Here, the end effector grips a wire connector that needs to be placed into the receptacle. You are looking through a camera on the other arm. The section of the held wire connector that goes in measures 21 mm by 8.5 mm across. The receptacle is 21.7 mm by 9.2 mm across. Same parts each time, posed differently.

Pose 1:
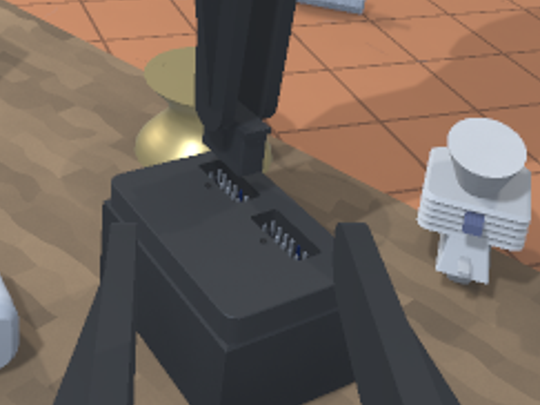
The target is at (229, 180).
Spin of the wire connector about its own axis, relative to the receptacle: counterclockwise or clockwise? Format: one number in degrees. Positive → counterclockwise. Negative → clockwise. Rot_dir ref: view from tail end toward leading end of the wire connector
0
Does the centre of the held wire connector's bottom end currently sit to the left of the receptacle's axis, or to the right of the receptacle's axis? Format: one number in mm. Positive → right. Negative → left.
0.0
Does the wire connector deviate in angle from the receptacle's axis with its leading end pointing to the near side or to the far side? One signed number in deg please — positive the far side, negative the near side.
0
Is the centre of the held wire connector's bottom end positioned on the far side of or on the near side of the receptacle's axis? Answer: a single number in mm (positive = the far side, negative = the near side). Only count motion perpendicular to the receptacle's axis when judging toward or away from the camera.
0.0
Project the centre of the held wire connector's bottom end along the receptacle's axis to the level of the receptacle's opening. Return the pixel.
(229, 180)

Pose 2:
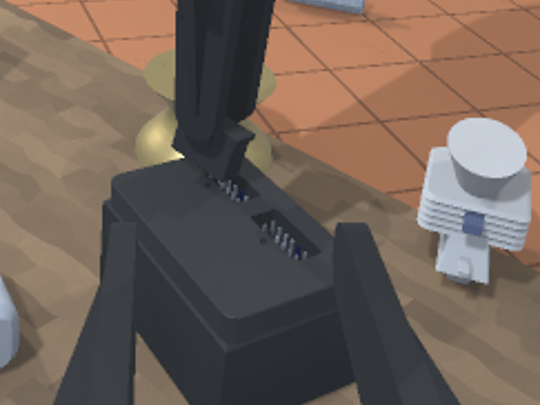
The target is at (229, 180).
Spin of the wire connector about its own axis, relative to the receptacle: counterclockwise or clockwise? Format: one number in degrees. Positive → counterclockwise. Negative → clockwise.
+18
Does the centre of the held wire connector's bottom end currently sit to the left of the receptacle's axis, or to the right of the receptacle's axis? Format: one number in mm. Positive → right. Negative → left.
-8.0
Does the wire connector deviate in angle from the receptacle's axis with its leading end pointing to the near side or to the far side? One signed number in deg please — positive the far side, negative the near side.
-2
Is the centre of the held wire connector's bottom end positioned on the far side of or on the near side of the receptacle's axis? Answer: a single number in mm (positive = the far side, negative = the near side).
+1.5
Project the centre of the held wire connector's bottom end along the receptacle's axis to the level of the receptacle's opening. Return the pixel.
(202, 174)

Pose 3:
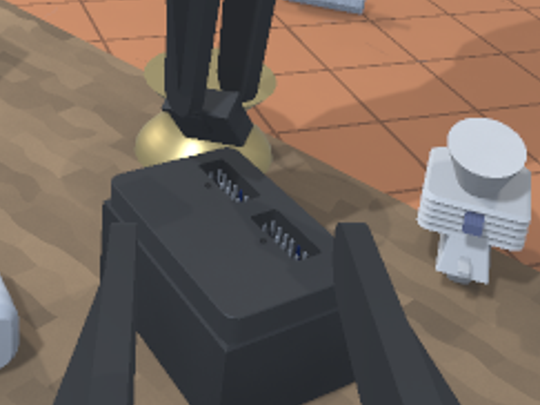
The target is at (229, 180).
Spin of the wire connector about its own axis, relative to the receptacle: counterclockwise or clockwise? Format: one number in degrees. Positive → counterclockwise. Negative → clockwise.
+29
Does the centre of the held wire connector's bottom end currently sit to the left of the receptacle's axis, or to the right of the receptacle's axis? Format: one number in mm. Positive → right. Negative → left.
-4.5
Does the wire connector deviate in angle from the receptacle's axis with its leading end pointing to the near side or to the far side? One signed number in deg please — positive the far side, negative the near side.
+24
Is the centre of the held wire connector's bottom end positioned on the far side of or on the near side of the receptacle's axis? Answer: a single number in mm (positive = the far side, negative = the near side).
+1.1
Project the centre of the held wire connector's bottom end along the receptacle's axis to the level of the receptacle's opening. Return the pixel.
(214, 176)

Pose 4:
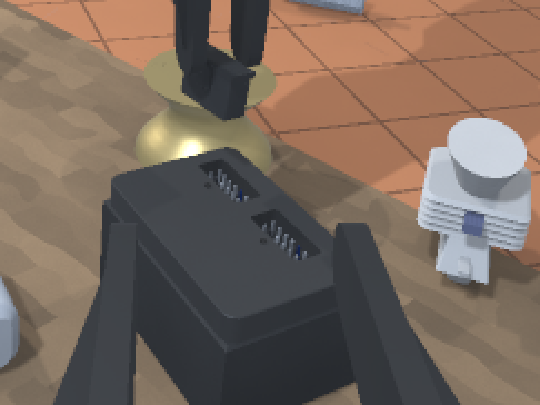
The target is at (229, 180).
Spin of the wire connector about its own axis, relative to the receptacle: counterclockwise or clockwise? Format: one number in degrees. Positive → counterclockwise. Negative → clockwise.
+7
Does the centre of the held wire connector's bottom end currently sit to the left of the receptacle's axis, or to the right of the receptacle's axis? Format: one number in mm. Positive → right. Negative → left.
-7.5
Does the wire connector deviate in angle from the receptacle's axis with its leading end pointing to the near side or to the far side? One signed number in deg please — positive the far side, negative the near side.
-2
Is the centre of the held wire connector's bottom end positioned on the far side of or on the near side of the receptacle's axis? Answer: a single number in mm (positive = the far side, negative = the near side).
+9.0
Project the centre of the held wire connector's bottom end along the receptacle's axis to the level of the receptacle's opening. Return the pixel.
(206, 161)

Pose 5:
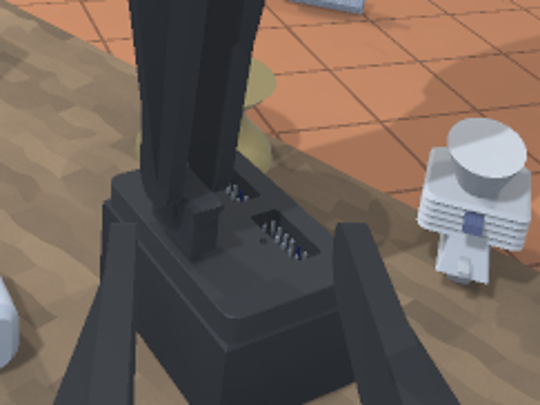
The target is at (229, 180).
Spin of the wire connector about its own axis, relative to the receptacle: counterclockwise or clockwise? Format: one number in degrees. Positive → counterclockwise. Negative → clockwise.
0
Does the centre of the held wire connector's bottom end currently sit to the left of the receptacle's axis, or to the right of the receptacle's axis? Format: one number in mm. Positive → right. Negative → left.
-11.6
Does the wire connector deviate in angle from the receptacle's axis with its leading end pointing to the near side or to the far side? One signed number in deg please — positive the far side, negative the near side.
+2
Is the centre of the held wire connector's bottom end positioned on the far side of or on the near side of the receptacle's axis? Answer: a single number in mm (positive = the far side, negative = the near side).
-30.8
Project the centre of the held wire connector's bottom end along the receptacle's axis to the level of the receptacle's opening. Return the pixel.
(182, 239)

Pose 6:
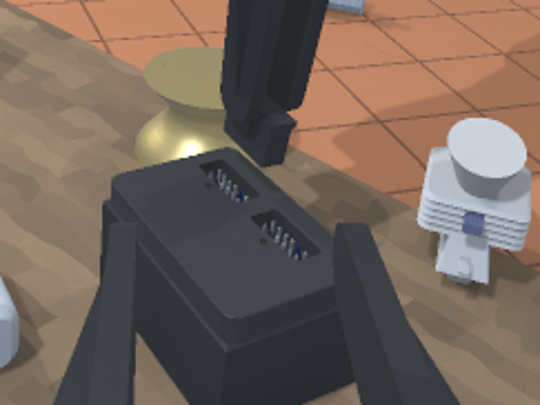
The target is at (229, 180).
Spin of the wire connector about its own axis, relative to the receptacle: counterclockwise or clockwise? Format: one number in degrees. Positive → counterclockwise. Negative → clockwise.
0
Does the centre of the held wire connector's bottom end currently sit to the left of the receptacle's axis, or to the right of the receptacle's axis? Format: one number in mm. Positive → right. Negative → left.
+5.8
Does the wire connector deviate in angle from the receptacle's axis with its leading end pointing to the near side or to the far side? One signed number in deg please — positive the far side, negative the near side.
+1
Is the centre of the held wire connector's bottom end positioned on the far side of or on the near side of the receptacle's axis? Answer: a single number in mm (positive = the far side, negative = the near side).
+1.2
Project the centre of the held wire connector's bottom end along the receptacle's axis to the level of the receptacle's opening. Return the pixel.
(248, 180)

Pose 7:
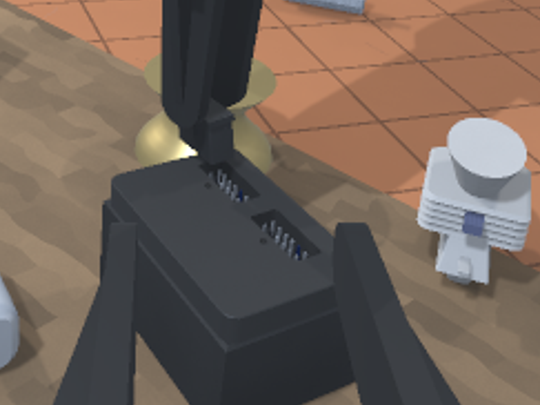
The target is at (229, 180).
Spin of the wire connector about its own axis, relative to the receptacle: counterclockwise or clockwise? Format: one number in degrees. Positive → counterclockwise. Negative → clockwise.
-2
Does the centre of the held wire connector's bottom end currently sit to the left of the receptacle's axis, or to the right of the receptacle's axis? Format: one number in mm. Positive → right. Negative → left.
-7.8
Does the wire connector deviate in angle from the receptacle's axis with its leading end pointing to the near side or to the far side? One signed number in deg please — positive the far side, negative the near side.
-1
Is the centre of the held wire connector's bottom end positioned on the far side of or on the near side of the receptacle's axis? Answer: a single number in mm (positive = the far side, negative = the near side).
+11.8
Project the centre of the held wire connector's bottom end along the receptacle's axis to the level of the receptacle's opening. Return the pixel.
(205, 156)
